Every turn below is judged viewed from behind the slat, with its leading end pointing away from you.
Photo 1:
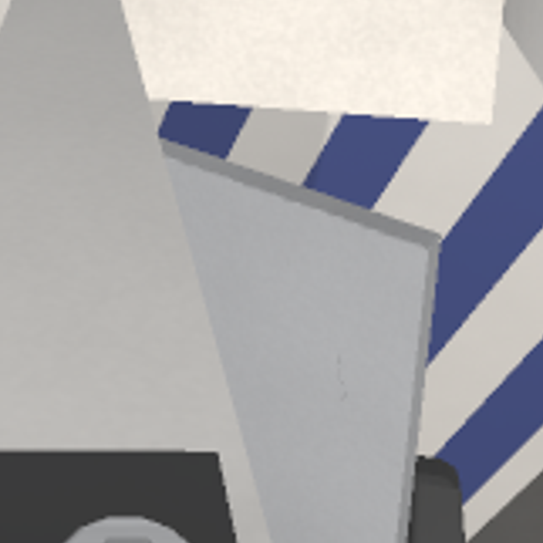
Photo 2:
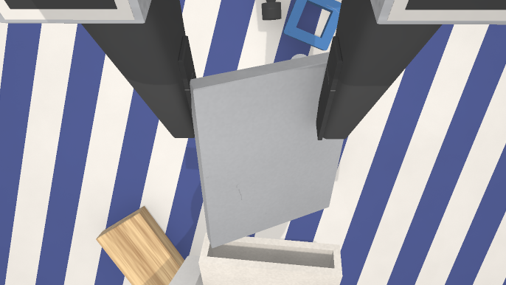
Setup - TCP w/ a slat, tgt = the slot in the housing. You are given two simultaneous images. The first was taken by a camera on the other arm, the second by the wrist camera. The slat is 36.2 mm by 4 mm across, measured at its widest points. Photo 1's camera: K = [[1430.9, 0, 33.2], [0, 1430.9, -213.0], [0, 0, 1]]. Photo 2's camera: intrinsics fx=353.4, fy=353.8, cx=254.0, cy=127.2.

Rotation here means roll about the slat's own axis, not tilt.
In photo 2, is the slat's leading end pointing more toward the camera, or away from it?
away

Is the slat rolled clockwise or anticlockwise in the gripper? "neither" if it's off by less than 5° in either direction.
anticlockwise

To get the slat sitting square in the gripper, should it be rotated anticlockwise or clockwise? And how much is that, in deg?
clockwise, 24°
